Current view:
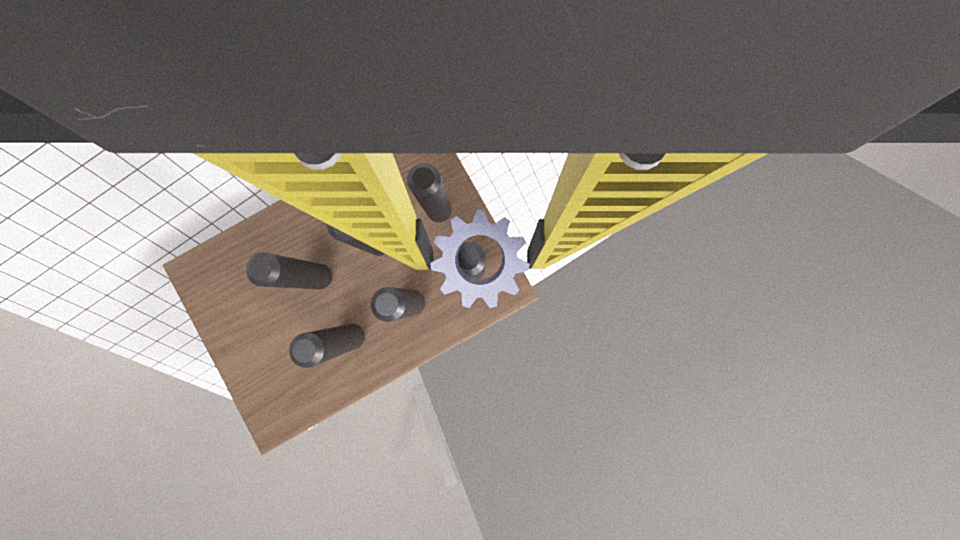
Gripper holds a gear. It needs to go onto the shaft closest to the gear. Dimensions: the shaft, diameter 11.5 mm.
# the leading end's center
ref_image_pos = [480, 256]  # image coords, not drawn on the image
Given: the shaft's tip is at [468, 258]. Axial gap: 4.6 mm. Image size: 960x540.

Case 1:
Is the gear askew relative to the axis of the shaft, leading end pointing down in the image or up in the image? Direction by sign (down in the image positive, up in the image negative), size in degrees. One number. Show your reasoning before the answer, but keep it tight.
Leading end at [480, 256]
10 mm back along its center line: [480, 258]
If it were straight, that would be at [479, 254]
The difference has a component of 4.7 px down in the image
At about 3.36 px/mm, that's 4.7 / 3.36 = 1.4 mm
Its back end leans asin(1.4 / 10) = 8° that way, so its leading end points up in the image
So: -8
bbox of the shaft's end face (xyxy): [457, 247, 479, 269]
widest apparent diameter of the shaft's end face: 23 px
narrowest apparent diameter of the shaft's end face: 23 px
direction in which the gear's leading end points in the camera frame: [0.00, -0.08, 1.00]
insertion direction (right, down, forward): [0.01, 0.06, 1.00]
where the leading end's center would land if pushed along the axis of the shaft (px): [480, 258]
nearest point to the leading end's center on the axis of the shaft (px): [467, 257]
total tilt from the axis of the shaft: 8 degrees
